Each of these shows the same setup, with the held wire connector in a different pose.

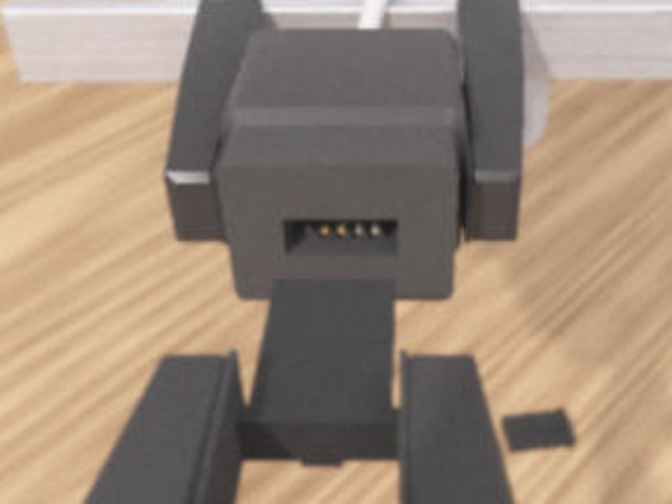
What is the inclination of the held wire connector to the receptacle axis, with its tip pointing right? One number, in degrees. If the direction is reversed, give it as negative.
1
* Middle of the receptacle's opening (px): (341, 237)
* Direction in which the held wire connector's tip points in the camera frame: [0.01, -0.66, 0.75]

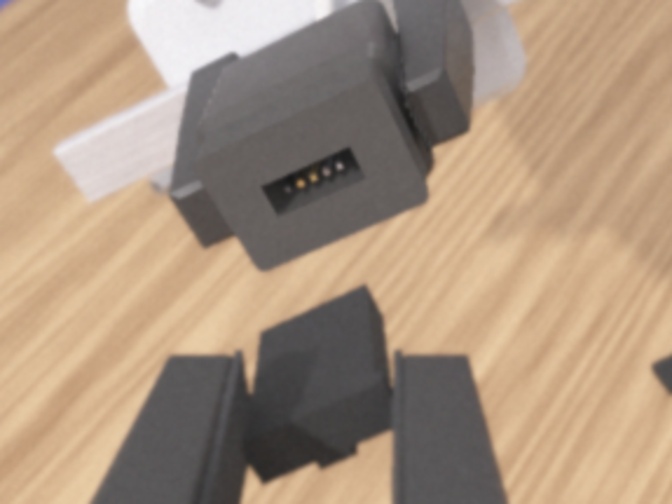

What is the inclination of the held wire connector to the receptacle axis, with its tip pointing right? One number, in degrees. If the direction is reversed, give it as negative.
-2
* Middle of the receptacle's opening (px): (313, 182)
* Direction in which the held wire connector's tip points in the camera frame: [-0.07, -0.49, 0.87]

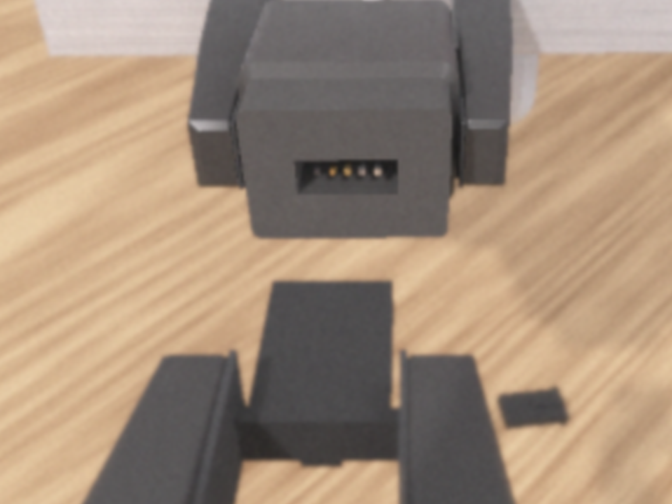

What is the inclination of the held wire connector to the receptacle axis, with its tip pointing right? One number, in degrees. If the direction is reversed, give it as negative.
0
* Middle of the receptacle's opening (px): (346, 177)
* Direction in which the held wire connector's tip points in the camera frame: [0.00, -0.65, 0.76]

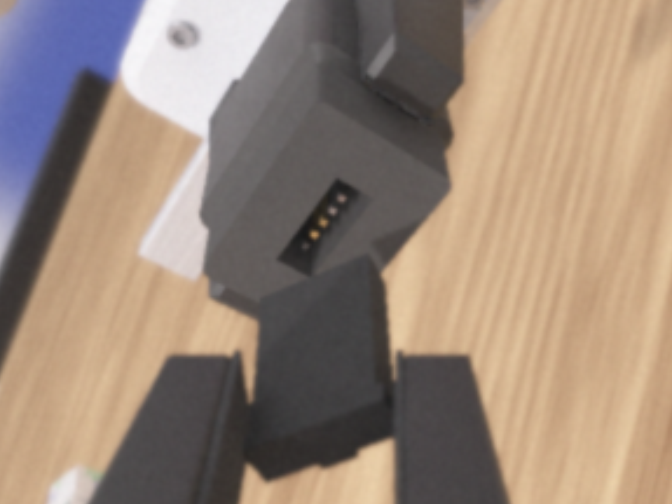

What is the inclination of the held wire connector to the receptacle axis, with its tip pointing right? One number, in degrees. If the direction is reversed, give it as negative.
0
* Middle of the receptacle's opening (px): (323, 230)
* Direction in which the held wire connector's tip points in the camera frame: [-0.06, -0.69, 0.73]
